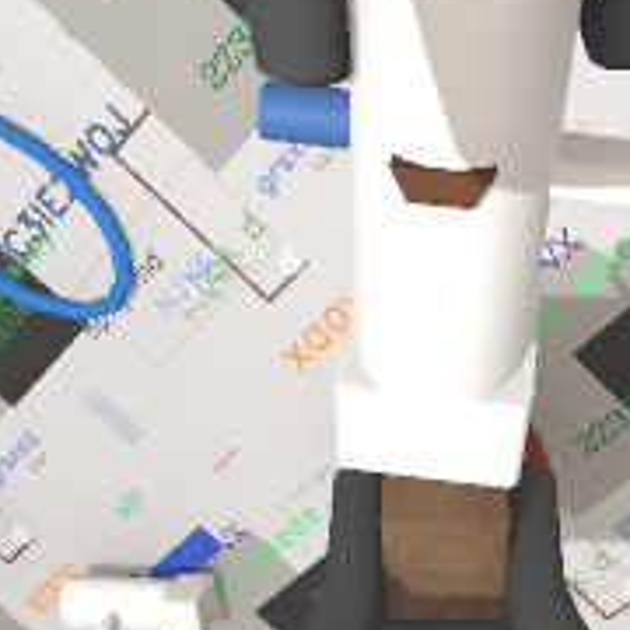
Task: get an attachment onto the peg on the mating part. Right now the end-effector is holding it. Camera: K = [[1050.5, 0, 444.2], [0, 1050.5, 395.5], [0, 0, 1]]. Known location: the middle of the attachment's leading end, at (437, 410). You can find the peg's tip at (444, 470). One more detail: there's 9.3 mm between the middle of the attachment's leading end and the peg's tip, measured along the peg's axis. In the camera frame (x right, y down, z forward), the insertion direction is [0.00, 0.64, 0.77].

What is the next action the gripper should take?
Swing the attachment's tail end 3° left, pivoting on its leading end. Turn it 7° counterclockwise, as seen from its tail end. Shift the attachment 0.8 mm right and 1.8 mm to the near side. Then slide it straight on.
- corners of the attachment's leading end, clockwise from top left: (366, 340), (529, 358), (518, 490), (336, 468)
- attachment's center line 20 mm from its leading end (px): (446, 283)
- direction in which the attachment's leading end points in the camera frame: [-0.05, 0.66, 0.75]
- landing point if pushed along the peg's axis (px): (438, 458)
